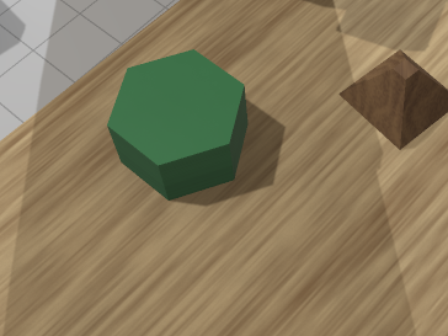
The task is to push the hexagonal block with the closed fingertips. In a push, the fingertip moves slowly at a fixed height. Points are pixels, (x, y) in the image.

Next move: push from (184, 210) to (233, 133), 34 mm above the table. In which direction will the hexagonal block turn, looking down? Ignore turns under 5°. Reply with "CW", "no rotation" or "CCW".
CCW

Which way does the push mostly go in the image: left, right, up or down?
up
